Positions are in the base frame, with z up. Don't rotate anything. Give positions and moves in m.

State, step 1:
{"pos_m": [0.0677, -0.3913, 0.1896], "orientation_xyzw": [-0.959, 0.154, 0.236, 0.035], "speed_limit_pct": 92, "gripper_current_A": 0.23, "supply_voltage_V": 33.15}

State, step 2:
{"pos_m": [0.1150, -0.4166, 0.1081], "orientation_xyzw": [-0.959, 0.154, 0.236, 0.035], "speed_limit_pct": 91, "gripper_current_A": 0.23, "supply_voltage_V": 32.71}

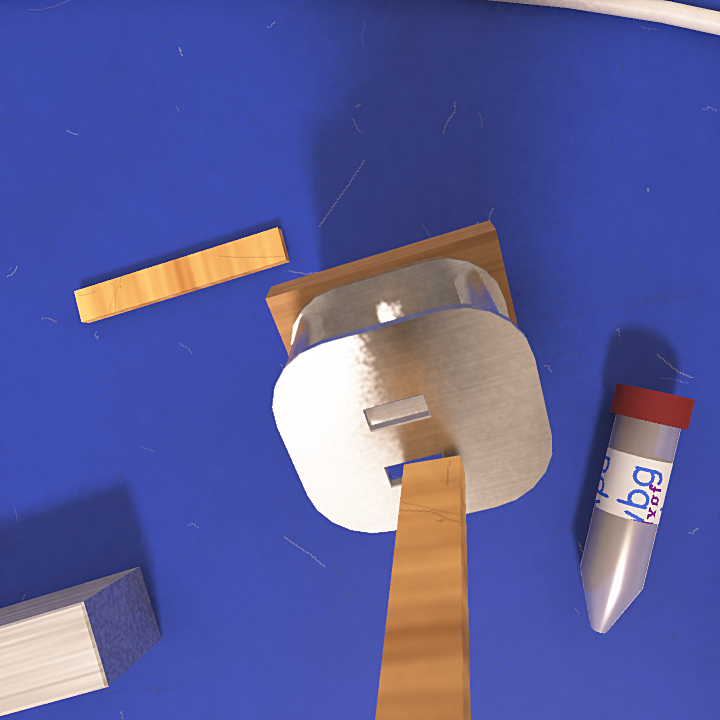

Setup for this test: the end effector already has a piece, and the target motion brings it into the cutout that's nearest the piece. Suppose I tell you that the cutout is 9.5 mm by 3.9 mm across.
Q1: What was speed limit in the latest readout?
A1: 91%
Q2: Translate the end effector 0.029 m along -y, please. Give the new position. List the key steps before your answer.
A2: Now at [0.1150, -0.4166, 0.1081]
Move by [0.0000, -0.0290, 0.0000]
x: 0.1150 + 0.0000 = 0.1150
y: -0.4166 - 0.0290 = -0.4456
z: 0.1081 + 0.0000 = 0.1081
Answer: [0.1150, -0.4456, 0.1081]
